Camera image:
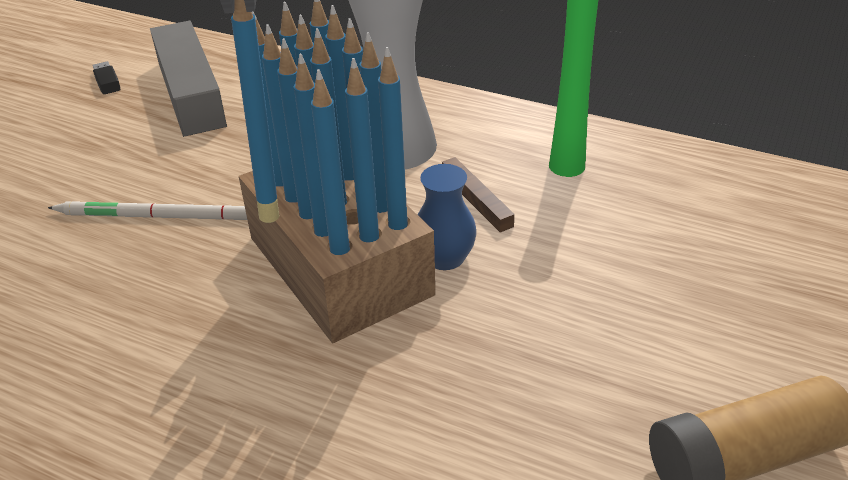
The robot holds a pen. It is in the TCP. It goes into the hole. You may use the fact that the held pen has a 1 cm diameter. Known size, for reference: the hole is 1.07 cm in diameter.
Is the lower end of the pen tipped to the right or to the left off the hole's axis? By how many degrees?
2 degrees left
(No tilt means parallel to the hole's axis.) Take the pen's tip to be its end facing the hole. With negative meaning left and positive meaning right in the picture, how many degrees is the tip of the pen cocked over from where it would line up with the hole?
-2°
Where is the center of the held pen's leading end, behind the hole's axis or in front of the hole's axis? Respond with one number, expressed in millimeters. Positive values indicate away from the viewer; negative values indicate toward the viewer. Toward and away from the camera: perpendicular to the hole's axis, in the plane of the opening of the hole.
-9.8
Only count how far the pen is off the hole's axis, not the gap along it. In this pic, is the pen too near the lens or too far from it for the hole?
Too near
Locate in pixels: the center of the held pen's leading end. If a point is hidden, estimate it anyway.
[269, 218]
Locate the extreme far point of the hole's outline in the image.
[351, 210]
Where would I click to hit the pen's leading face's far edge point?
[269, 213]
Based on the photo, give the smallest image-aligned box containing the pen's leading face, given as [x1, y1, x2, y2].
[261, 213, 277, 222]
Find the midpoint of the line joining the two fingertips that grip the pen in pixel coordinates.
[241, 5]
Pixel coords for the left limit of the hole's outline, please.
[342, 218]
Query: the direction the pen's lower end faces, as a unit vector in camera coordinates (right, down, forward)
[-0.01, 0.78, 0.63]
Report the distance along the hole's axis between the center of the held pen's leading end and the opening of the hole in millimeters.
14.4 mm
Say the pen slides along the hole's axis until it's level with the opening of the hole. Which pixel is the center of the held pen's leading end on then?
[273, 239]
